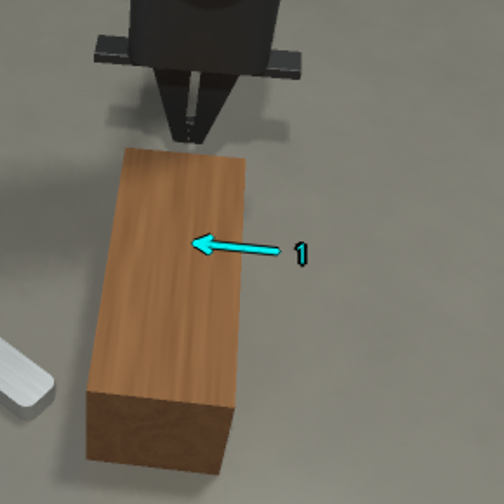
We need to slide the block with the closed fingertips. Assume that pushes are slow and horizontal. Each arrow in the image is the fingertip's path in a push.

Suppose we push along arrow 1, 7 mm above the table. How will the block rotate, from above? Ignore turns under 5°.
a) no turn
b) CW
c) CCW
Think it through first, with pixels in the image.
The push goes from (277, 251) to (196, 243).
In the image, it goes mostly left.
The center of mass is at (169, 302). Projected to the push's height, it's at (166, 329).
The push's line passes above the center of mass.
Pushing left, above the center of mass, turns it counterclockwise.
Answer: c
